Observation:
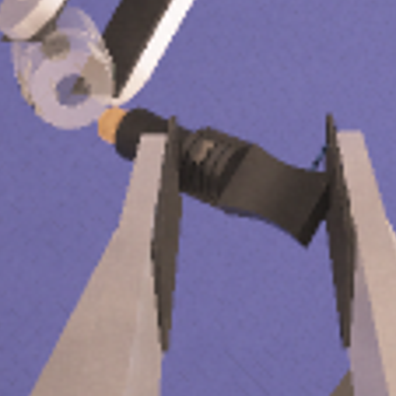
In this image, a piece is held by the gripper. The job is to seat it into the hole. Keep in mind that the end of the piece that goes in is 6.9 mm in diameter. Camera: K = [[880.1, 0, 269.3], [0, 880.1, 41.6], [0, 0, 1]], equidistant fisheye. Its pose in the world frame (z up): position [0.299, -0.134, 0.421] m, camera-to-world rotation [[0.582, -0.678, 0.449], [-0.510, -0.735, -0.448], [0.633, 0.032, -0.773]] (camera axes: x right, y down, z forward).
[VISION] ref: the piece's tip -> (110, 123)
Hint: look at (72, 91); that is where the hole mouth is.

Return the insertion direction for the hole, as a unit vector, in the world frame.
[0.43, 0.07, -0.90]
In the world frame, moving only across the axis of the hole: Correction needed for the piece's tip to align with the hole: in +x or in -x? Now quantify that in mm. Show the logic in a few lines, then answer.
Move right ≈ -4.7 mm, along [0.87, -0.29, 0.40]
Move away from the camera ≈ -2.8 mm, along [-0.23, -0.96, -0.18]
x: -4.7 × 0.87 + -2.8 × -0.23 = -3.4 mm
Answer: 3.4 mm -x
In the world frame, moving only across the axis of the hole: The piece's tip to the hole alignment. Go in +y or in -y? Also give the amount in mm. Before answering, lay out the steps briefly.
Move right ≈ -4.7 mm, along [0.87, -0.29, 0.40]
Move away from the camera ≈ -2.8 mm, along [-0.23, -0.96, -0.18]
y: -4.7 × -0.29 + -2.8 × -0.96 = 4.1 mm
Answer: 4.1 mm +y
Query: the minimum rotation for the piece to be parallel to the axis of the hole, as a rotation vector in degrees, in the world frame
[-12, -27, -8]
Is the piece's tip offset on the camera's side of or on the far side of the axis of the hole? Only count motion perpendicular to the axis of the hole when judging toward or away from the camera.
Far side
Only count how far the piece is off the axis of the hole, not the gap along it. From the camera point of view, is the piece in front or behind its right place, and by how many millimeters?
Behind, 2.8 mm
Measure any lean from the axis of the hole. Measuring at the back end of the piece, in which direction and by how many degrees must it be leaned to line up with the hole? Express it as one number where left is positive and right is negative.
+30°
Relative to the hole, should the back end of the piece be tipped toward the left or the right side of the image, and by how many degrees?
Toward the left side, 30 degrees
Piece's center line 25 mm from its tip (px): (203, 163)
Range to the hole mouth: 18.3 cm
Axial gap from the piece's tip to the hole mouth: 13.5 mm
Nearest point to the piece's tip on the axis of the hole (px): (83, 120)
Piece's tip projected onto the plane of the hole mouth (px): (97, 93)
